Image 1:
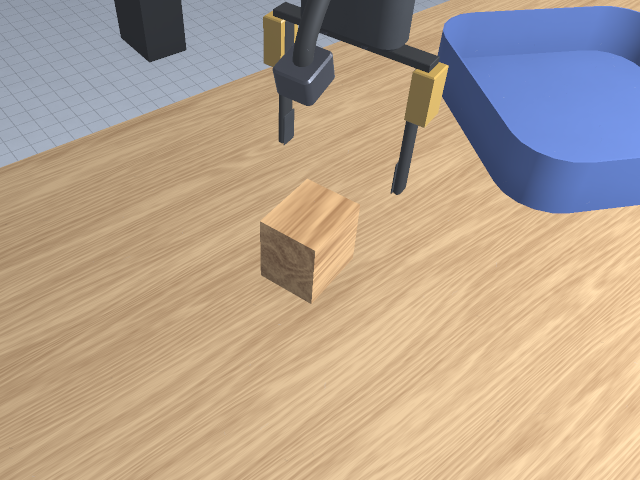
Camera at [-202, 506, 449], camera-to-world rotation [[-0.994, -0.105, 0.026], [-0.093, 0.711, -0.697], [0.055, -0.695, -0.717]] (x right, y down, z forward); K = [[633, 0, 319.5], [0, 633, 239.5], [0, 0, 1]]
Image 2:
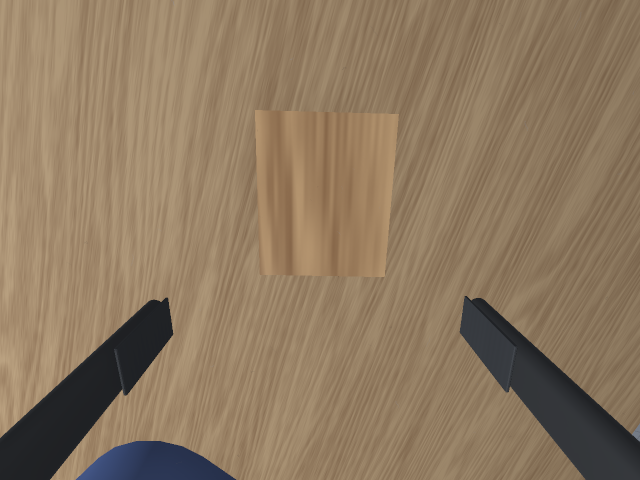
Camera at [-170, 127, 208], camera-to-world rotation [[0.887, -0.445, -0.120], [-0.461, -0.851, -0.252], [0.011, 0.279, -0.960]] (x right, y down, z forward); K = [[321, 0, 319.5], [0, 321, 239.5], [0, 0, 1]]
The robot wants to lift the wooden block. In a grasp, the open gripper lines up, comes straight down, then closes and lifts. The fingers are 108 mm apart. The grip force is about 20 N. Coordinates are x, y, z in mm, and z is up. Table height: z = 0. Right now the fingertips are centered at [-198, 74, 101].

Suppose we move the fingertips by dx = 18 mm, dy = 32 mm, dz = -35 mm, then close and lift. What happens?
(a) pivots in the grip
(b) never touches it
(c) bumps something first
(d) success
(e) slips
d
